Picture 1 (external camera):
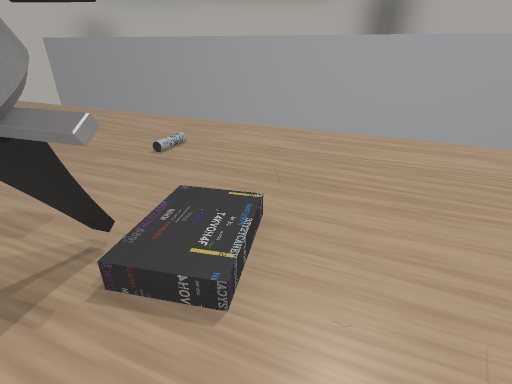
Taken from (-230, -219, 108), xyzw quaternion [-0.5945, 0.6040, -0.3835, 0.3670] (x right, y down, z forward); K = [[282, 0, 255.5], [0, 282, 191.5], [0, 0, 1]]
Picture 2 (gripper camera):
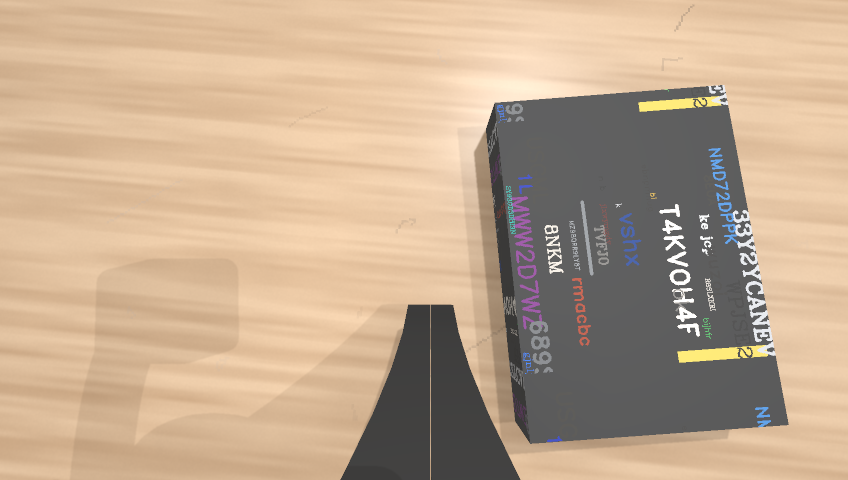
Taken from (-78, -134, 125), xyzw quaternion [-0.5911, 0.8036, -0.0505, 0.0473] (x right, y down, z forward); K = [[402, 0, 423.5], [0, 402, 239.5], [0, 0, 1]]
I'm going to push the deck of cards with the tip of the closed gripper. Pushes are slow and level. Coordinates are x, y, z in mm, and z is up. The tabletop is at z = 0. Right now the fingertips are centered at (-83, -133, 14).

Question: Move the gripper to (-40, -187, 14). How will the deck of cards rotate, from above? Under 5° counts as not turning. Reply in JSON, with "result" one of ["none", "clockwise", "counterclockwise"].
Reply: {"result": "clockwise"}

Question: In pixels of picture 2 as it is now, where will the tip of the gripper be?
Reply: (564, 113)

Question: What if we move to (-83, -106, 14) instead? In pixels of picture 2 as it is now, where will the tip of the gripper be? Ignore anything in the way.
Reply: (336, 342)
